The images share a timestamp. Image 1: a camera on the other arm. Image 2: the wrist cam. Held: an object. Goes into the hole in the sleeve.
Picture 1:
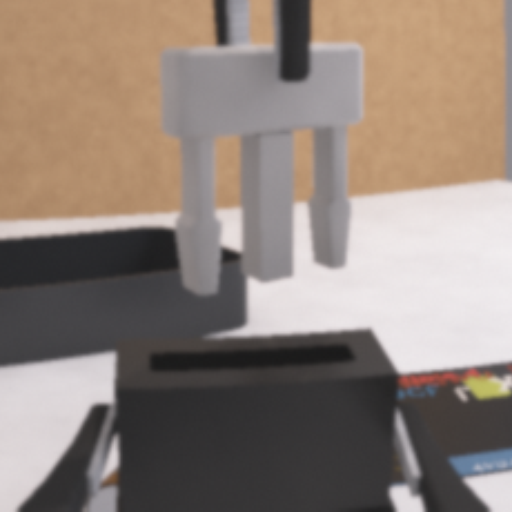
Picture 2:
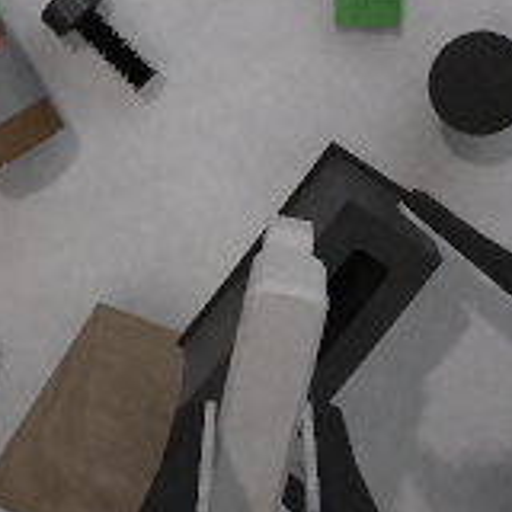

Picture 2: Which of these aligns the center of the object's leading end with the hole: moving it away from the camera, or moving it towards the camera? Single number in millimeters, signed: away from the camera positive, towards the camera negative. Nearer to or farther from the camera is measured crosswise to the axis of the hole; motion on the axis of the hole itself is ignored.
11.5
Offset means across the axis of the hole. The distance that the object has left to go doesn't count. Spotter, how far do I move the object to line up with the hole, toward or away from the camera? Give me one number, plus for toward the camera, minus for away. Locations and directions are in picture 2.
-11.5 mm
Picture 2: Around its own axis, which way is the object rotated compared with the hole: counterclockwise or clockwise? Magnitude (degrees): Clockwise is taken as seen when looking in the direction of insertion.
Counterclockwise, 24 degrees
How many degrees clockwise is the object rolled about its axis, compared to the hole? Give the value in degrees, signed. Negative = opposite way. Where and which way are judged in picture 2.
-24
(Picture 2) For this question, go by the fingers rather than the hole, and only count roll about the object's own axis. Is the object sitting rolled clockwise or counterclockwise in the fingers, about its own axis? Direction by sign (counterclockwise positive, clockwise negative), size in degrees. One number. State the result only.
-11
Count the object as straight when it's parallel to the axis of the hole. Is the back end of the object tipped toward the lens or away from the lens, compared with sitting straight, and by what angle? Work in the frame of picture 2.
Toward the lens, 3°
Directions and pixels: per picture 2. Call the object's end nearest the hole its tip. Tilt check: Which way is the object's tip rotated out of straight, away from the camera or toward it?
The tip is rotated 3° away from the camera.
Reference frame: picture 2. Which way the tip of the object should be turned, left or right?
It should be turned to the left.
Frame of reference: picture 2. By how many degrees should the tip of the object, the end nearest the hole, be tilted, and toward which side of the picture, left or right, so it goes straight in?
3° to the left
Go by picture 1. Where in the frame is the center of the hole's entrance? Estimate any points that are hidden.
[252, 358]
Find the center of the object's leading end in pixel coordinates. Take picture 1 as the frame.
[267, 276]
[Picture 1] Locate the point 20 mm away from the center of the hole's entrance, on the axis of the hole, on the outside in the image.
[252, 261]
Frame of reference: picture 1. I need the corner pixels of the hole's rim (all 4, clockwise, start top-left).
[149, 352], [347, 343], [357, 361], [149, 372]
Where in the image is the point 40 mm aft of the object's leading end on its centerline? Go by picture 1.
[266, 77]
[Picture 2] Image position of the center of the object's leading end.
[270, 311]
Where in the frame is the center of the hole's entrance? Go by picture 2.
[309, 339]
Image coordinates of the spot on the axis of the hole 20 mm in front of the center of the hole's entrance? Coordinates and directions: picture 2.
[316, 387]
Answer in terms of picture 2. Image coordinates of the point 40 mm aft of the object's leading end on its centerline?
[260, 411]
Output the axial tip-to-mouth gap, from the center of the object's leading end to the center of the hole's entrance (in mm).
12.1 mm
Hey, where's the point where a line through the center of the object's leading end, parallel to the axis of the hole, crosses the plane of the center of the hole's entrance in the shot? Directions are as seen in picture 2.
[268, 285]
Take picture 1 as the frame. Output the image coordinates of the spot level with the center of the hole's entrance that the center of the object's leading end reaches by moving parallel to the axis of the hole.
[267, 331]
